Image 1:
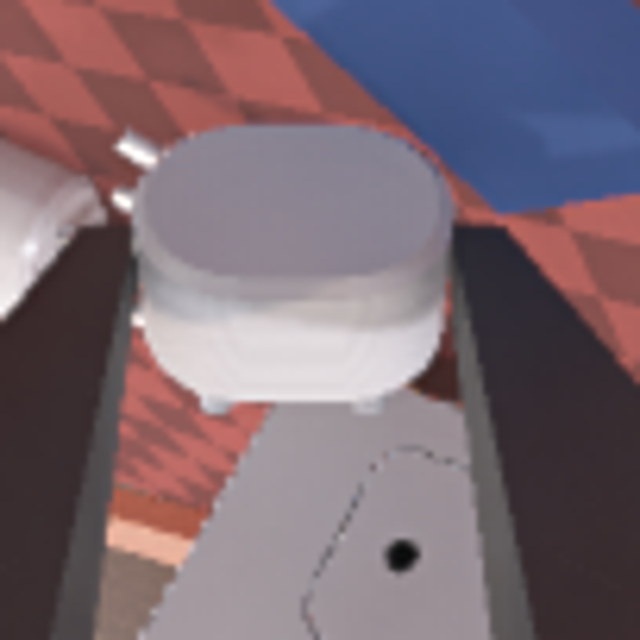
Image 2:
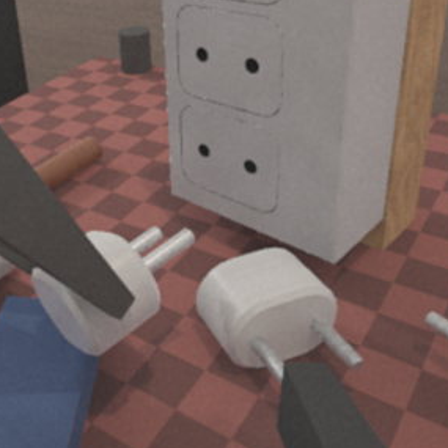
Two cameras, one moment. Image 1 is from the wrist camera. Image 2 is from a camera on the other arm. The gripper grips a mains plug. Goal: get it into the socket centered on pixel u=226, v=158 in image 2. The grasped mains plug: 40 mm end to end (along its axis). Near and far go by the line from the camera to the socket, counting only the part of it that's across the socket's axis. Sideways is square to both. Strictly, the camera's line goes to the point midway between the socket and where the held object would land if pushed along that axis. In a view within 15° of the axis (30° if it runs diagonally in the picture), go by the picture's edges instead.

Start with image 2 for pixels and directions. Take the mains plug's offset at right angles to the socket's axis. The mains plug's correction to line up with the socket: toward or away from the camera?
Away

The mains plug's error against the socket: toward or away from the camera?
Toward

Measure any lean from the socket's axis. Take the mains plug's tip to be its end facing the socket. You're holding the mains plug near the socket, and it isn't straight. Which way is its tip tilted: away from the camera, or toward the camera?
toward

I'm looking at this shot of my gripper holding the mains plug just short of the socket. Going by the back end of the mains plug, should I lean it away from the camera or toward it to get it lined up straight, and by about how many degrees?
Toward the camera, 15°

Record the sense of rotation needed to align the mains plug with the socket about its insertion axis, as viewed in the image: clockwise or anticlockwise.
clockwise

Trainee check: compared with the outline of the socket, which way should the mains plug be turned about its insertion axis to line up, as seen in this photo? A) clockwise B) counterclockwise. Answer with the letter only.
A
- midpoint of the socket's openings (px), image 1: (460, 581)
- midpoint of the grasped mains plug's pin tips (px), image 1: (293, 402)
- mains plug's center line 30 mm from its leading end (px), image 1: (293, 253)
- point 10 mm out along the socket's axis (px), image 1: (448, 553)
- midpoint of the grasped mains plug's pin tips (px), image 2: (174, 233)
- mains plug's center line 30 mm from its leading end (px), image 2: (89, 293)
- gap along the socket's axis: 44.6 mm
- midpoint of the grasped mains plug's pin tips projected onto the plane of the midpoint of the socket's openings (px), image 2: (264, 170)
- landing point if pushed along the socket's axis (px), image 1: (369, 544)

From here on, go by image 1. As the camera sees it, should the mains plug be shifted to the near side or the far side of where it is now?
the near side
